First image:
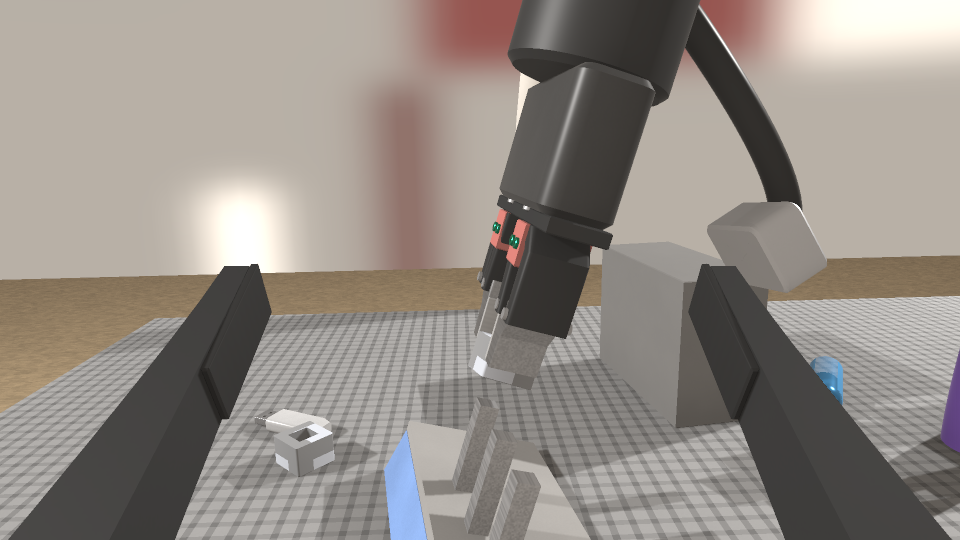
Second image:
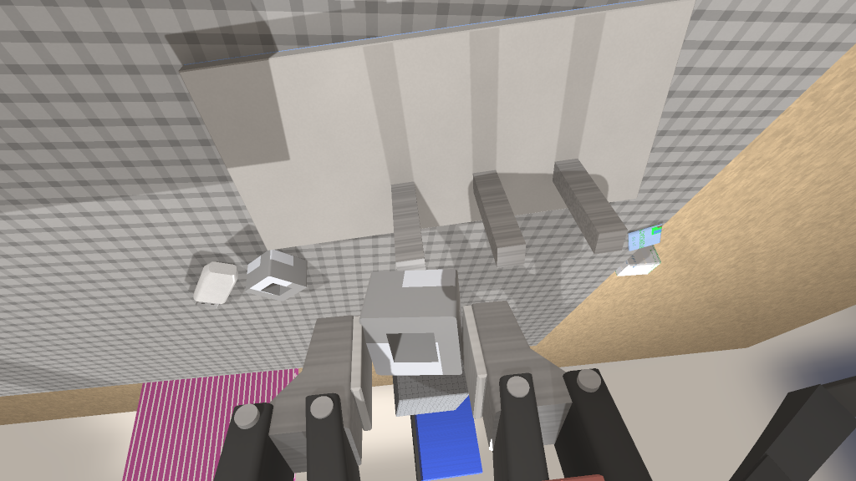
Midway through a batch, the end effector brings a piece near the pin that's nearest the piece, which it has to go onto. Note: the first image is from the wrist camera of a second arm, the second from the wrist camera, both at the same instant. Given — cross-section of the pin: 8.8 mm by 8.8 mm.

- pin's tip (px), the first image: [488, 402]
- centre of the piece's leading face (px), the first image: [498, 377]
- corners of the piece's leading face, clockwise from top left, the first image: [467, 365], [514, 378], [531, 390], [481, 376]
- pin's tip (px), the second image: [411, 270]
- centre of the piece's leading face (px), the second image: [418, 300]
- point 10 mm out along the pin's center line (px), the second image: [414, 294]
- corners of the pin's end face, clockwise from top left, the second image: [395, 262], [424, 258], [427, 277], [399, 281]
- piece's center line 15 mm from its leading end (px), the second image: [413, 342]
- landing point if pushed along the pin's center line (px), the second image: [415, 267]
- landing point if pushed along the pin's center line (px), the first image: [490, 404]
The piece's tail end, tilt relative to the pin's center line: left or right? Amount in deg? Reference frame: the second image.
left, 9.6 degrees
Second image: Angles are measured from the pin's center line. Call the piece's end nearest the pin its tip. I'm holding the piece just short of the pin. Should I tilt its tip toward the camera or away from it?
Toward the camera.
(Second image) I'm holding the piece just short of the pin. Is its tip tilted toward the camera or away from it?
Away from the camera.
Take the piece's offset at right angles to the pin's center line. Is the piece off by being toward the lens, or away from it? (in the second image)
Toward the lens, 1 mm.
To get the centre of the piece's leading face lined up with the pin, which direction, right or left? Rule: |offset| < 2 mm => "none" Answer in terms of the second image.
none
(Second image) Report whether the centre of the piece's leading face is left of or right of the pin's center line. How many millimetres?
right, 1 mm
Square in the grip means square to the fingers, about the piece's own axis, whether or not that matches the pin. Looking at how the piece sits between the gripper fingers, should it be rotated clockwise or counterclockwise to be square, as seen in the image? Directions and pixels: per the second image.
Clockwise
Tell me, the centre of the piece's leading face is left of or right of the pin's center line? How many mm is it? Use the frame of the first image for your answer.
right, 1 mm
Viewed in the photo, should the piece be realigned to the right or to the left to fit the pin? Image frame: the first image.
Left
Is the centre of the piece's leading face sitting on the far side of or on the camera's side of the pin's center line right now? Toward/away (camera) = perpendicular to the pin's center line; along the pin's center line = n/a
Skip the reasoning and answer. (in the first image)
camera's side
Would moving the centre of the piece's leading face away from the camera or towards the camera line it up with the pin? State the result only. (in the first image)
away
